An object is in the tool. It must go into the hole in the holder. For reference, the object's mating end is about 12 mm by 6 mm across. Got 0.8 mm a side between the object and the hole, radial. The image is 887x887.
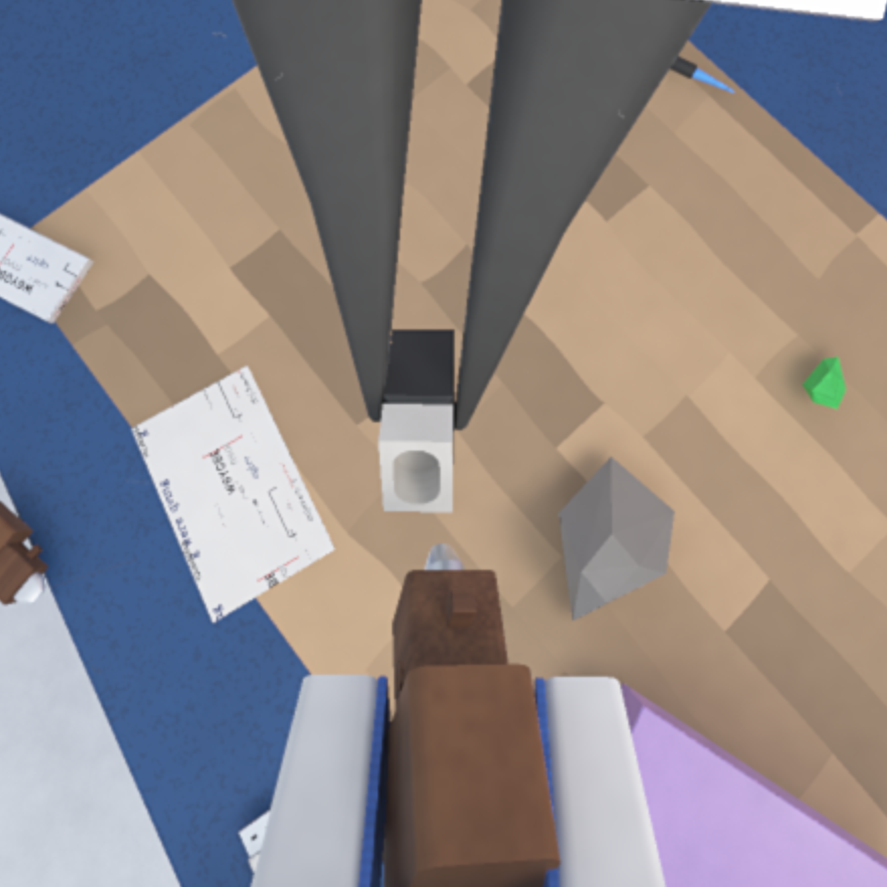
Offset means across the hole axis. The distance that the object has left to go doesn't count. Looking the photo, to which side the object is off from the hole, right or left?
Right
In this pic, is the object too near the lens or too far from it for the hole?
Too far
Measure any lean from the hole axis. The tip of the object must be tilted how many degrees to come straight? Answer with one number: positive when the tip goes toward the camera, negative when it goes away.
-3.1°
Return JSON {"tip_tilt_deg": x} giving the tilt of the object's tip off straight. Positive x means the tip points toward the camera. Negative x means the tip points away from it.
{"tip_tilt_deg": 3.1}
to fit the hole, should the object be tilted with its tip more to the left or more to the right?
right
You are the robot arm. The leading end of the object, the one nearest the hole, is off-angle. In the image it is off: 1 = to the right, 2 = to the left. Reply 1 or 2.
2
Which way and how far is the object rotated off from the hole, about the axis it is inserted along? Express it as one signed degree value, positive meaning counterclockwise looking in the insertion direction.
-10.6°
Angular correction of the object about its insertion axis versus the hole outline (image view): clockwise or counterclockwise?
counterclockwise
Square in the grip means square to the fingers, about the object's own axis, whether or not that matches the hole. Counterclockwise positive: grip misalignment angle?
-10.8°
